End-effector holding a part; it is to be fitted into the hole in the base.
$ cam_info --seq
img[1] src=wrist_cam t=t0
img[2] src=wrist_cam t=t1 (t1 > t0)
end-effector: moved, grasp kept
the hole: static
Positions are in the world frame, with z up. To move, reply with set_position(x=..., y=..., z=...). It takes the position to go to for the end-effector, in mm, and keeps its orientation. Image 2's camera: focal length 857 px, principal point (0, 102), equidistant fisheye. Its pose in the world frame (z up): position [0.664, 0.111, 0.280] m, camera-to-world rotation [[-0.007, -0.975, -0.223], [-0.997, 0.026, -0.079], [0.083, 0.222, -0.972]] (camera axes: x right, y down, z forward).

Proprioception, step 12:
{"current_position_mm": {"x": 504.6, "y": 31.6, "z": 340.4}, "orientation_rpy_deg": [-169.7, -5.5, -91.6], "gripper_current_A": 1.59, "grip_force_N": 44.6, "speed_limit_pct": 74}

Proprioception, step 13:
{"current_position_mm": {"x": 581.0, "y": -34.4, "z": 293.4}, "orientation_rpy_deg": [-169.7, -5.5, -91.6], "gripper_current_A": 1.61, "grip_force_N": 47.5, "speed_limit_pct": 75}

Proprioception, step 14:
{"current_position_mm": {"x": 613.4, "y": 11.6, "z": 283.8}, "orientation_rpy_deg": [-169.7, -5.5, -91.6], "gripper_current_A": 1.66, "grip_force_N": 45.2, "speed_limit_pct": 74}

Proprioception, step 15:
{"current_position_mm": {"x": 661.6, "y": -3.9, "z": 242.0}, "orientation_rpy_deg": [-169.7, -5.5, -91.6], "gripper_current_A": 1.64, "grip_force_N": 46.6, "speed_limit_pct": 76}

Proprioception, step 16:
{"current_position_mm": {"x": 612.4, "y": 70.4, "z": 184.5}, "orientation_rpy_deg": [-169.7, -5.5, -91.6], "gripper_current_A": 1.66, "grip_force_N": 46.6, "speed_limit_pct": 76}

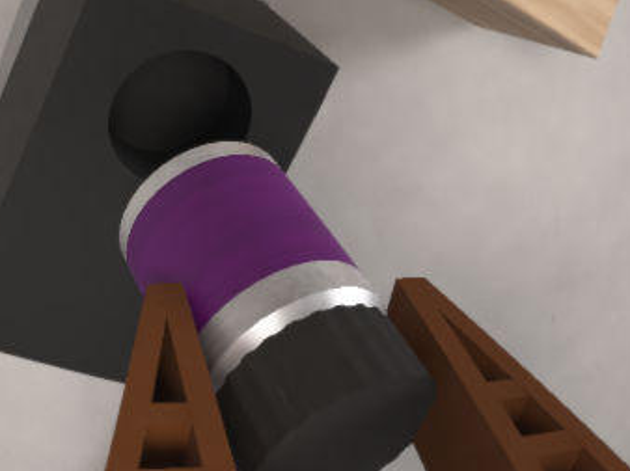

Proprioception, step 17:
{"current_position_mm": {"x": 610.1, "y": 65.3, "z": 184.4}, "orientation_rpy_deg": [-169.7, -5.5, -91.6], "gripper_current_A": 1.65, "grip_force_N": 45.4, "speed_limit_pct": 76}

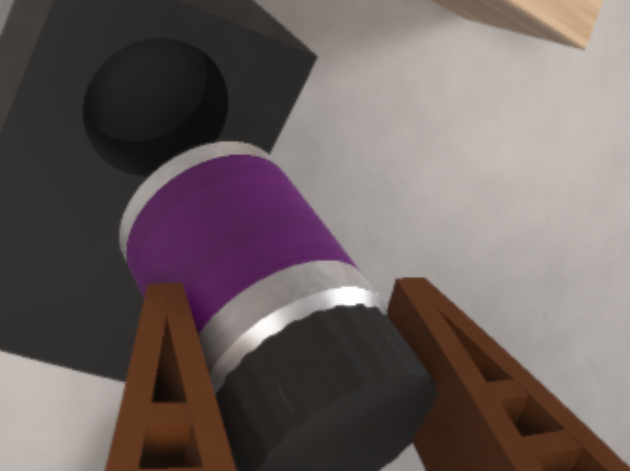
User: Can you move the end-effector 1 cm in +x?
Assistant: set_position(x=620.1, y=65.3, z=184.4)

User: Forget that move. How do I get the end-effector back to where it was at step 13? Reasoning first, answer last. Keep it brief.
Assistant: Now at {"x": 610.1, "y": 65.3, "z": 184.4}
Move by {"x": -29.1, "y": -99.7, "z": 109.0}
x: 610.1 - 29.1 = 581.0
y: 65.3 - 99.7 = -34.4
z: 184.4 + 109.0 = 293.4
Answer: set_position(x=581.0, y=-34.4, z=293.4)

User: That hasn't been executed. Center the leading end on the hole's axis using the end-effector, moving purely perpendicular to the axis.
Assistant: set_position(x=611.3, y=64.7, z=184.6)
